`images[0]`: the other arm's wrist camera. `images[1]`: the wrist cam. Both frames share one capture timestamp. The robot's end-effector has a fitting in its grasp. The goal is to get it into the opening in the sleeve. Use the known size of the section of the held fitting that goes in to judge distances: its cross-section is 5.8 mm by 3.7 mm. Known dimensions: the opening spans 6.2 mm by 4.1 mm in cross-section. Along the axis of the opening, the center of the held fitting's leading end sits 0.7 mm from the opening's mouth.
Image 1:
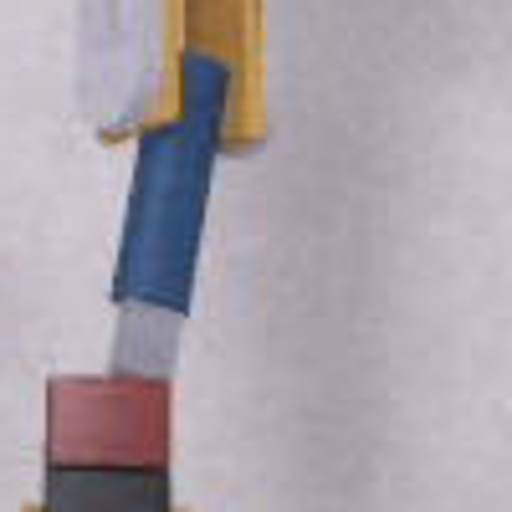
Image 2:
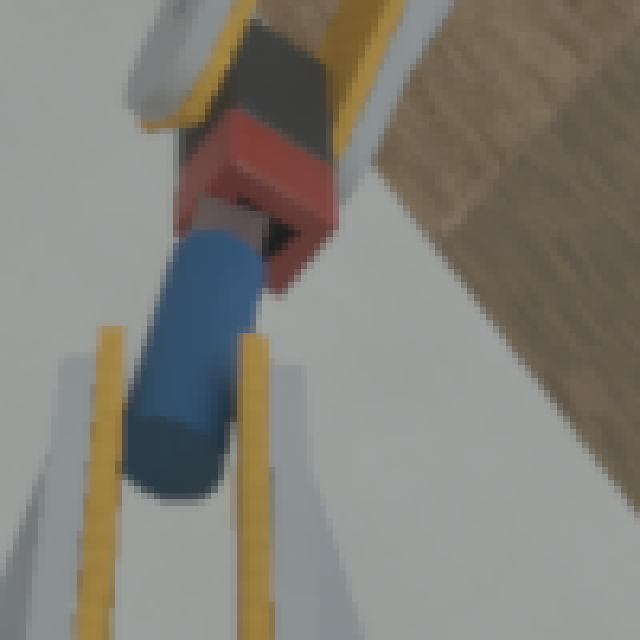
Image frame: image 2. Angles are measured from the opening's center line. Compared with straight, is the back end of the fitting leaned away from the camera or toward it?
Toward the camera
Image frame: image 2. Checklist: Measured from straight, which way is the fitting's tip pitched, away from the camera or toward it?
The tip is pitched 6.0° away from the camera.
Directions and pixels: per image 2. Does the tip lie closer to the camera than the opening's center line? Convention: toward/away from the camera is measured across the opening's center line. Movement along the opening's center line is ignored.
Yes
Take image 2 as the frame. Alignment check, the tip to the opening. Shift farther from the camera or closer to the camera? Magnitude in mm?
Farther, 1.2 mm
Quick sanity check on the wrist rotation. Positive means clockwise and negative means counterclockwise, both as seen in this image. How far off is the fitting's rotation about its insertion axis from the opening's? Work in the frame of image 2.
-20.2°
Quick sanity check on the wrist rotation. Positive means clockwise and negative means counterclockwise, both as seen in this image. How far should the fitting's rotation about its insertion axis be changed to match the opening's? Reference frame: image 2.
20.2°
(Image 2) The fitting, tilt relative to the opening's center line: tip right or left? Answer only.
Right
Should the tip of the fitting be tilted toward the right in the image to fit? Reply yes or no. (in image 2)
no
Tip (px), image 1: x=136, y=377
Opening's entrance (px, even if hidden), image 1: x=108, y=384
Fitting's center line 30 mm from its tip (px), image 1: x=192, y=66
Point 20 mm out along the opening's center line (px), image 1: x=113, y=166
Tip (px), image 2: x=229, y=224
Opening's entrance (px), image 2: x=256, y=231
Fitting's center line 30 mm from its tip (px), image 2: x=168, y=457
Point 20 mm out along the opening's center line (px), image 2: x=259, y=405
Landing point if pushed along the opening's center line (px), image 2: x=229, y=218
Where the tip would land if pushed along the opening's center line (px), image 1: x=136, y=385
